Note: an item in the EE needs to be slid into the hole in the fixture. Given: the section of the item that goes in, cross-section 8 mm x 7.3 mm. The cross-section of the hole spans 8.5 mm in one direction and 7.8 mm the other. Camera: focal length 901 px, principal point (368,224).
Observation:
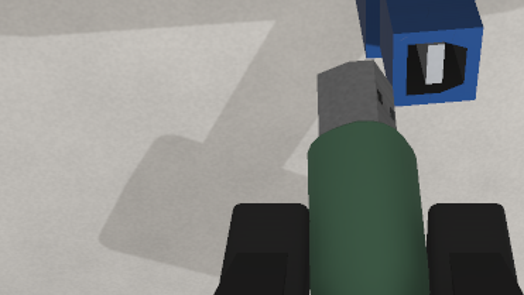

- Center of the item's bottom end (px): (357,82)
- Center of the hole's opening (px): (436,68)
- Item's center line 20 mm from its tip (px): (365,209)
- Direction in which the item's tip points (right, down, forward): [-0.05, -0.82, 0.57]
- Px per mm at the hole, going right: 7.7
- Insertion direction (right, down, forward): [-0.12, -0.75, 0.65]
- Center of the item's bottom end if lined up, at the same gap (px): (438,78)
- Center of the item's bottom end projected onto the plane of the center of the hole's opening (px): (355,71)
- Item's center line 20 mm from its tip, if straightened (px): (376,197)
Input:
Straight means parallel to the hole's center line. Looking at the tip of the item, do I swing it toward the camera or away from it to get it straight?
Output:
Away
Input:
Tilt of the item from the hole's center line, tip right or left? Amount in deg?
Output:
Right, 5 degrees
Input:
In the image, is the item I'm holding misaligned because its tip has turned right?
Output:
Yes
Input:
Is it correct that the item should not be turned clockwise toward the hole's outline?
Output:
No
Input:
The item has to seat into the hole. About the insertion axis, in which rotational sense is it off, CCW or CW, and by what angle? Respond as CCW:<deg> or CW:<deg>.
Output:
CCW:27
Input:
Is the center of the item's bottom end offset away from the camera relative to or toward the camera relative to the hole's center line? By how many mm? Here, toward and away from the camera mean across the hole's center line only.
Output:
Toward, 2.4 mm
